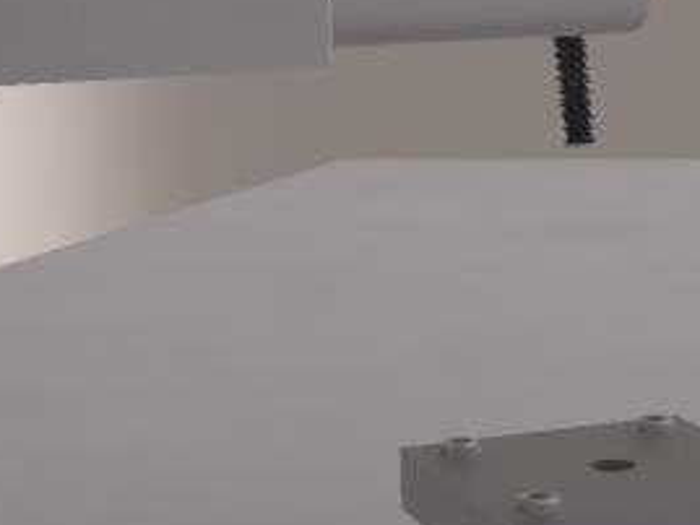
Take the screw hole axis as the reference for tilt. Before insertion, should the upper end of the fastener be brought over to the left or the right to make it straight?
right

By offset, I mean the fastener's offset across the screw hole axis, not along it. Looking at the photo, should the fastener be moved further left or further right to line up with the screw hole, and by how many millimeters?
Further right, 2.7 mm

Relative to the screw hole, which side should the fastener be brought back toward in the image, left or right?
Right
